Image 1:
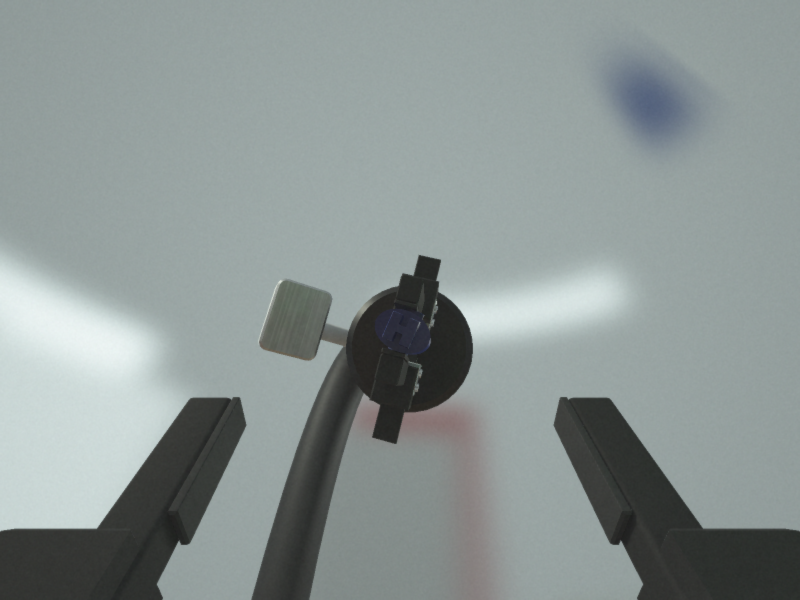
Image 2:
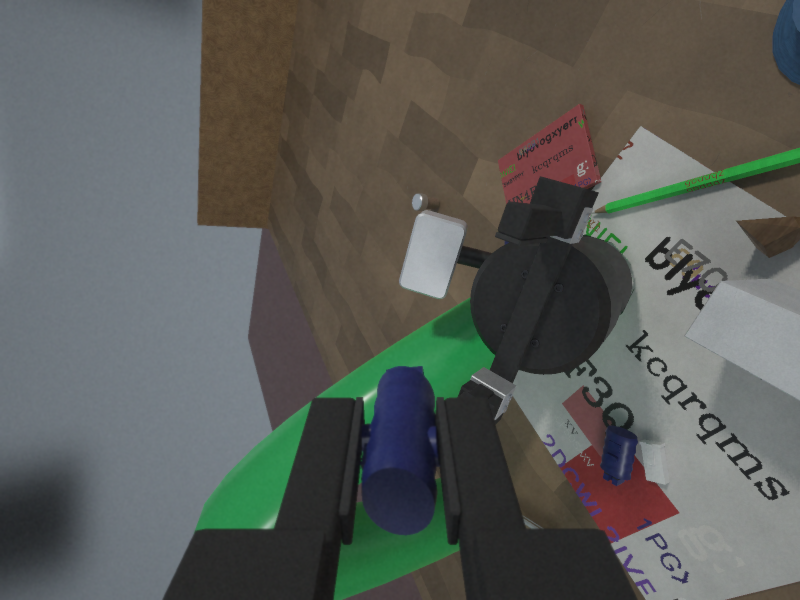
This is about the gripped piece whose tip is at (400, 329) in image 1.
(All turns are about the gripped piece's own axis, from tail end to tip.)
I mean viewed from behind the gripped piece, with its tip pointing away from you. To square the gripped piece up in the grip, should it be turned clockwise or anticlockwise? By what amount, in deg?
clockwise, 10°

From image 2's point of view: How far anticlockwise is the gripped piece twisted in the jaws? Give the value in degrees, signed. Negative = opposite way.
10
